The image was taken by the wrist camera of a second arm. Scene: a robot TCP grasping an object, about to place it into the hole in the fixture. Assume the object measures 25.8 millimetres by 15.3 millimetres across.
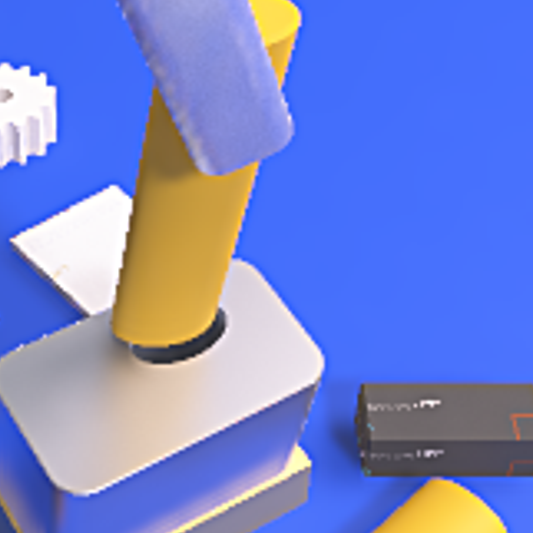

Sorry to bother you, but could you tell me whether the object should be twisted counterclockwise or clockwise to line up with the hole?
Counterclockwise
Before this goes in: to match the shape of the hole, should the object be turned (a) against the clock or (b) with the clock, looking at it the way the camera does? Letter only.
a
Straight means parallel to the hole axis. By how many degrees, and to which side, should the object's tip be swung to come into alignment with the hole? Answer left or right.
1.8 degrees, right
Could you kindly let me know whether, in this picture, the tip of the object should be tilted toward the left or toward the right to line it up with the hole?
The tip should be tilted toward the right.
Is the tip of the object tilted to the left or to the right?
The tip is tilted to the left.
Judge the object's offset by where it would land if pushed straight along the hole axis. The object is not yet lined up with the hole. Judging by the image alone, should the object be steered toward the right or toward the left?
Toward the right
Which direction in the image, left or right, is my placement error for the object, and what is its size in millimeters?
Left, 4.4 mm
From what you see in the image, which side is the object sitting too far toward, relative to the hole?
The left
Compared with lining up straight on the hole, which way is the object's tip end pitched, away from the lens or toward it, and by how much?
Away from the lens, 2.1°
